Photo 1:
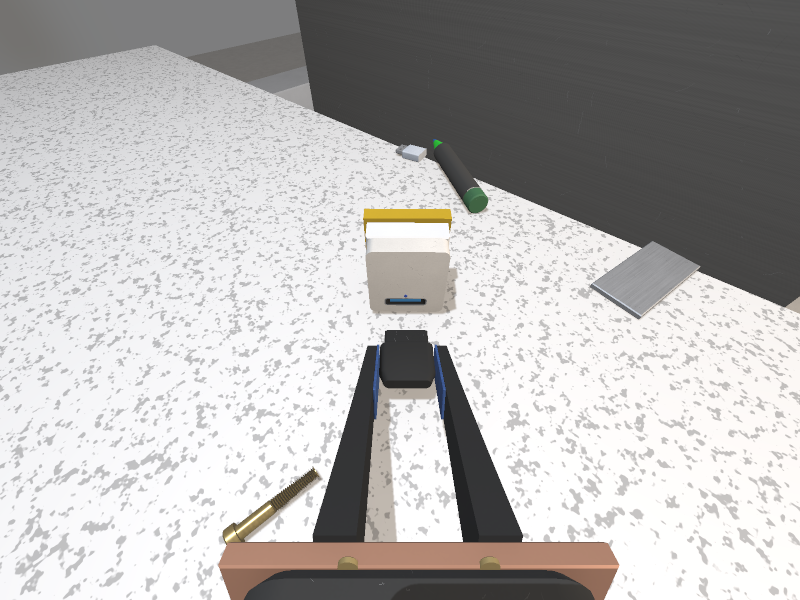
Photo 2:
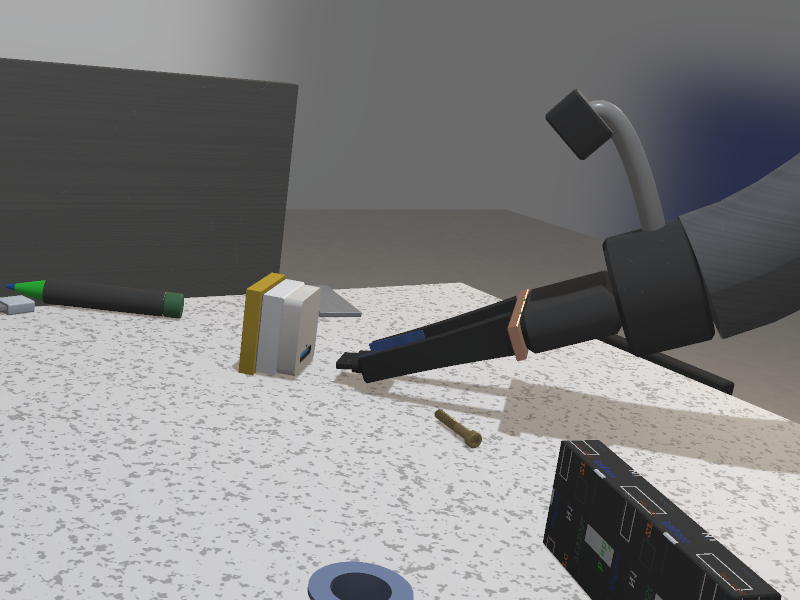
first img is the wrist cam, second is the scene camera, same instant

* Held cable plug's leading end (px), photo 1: [406, 332]
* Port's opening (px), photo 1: [405, 301]
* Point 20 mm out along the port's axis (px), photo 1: [405, 328]
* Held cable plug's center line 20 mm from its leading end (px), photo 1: [406, 360]
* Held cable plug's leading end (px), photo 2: [340, 360]
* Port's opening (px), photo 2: [305, 353]
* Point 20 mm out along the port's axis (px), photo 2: [335, 359]
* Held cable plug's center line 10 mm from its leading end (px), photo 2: [355, 361]
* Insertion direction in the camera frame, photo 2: [-0.97, -0.17, 0.16]
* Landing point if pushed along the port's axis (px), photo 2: [305, 353]
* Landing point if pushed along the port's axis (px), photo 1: [405, 301]
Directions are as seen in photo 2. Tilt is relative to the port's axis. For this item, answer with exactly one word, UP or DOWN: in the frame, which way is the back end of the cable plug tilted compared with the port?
UP
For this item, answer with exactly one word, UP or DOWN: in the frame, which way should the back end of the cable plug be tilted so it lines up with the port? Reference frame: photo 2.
DOWN
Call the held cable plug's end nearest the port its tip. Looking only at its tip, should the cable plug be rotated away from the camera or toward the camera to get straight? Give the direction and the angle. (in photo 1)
Toward the camera, 8°
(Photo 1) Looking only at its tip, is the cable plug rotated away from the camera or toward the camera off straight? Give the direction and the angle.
Away from the camera, 8°
